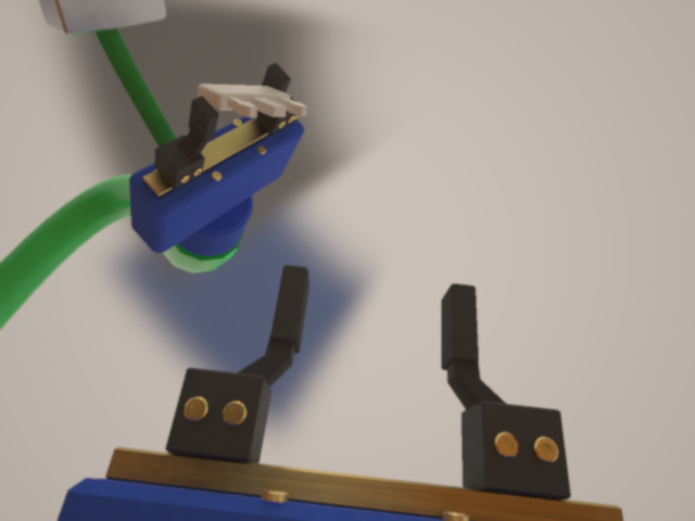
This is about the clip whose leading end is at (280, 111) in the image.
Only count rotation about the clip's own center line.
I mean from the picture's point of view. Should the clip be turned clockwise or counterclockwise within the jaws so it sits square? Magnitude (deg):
20.2° counterclockwise
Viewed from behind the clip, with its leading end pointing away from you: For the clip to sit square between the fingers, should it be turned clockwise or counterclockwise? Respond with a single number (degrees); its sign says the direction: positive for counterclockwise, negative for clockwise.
-20.2
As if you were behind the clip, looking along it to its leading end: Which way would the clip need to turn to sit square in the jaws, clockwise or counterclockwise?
Clockwise
